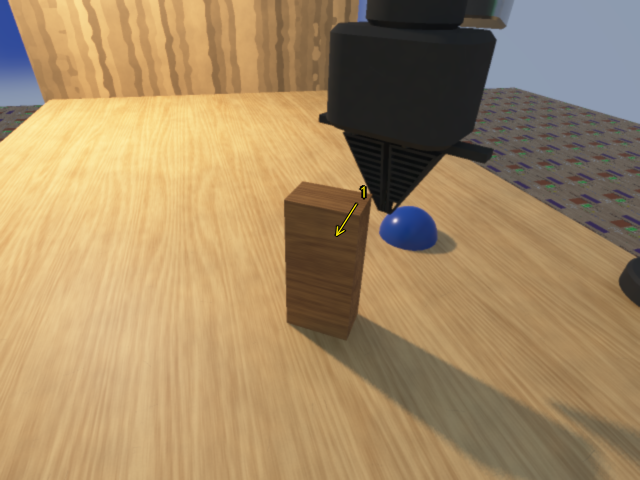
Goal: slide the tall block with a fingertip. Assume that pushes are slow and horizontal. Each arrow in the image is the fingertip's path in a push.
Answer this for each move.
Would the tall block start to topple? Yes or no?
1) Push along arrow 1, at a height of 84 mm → Yes
